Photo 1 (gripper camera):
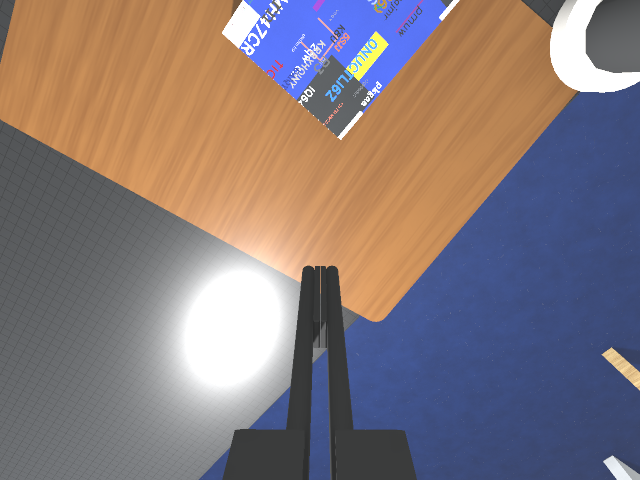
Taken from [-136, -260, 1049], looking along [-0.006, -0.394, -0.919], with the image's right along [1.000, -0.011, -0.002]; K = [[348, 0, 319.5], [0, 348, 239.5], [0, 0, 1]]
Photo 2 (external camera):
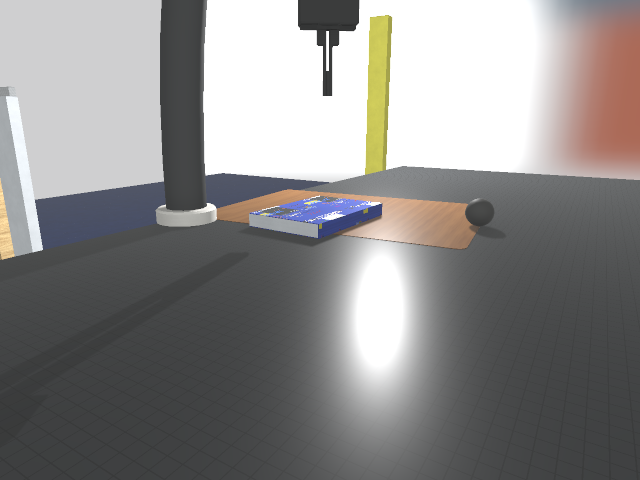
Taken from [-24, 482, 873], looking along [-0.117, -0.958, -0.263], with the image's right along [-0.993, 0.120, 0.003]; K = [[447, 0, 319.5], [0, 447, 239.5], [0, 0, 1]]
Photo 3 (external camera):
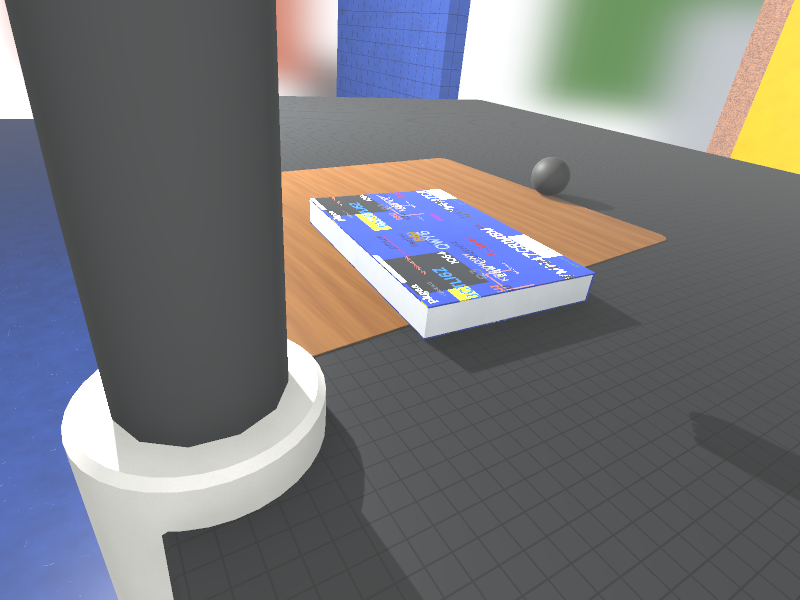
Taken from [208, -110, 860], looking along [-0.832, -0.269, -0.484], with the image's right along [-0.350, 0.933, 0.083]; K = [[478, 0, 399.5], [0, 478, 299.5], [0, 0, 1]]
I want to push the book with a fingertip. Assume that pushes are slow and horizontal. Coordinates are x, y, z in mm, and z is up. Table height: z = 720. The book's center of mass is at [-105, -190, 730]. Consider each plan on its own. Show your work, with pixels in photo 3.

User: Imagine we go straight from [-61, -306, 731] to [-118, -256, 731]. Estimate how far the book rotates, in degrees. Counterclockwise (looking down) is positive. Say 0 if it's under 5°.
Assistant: Center of mass: [433, 244]
Path: [260, 230] to [358, 220]
Looking along the push, its line passes 58 mm left of the center of mass.
Pushing on the left turns it clockwise.
Answer: -15

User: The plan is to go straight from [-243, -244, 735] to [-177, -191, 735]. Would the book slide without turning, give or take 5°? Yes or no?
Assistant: Center of mass: [433, 244]
Path: [423, 182] to [457, 210]
Looking along the push, its line passes 43 mm left of the center of mass.
Pushing on the left turns it clockwise.
Answer: No

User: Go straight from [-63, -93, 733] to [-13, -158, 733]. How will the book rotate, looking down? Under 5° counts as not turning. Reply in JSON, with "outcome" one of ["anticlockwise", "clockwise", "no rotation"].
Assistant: Center of mass: [433, 244]
Path: [570, 297] to [440, 307]
Looking along the push, its line passes 93 mm left of the center of mass.
Pushing on the left turns it clockwise.
Answer: {"outcome": "clockwise"}

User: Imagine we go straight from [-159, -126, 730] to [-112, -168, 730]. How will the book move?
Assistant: Center of mass: [433, 244]
Path: [531, 238] to [465, 248]
Looking along the push, its line passes 12 mm left of the center of mass.
Pushing on the left turns it clockwise.
Answer: It slides, and turns clockwise by about 10° (seen from above).

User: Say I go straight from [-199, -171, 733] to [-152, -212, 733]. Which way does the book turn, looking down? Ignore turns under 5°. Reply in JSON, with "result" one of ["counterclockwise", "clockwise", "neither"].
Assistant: Center of mass: [433, 244]
Path: [485, 209] to [424, 215]
Looking along the push, its line passes 48 mm right of the center of mass.
Pushing on the right turns it counterclockwise.
Answer: {"result": "counterclockwise"}
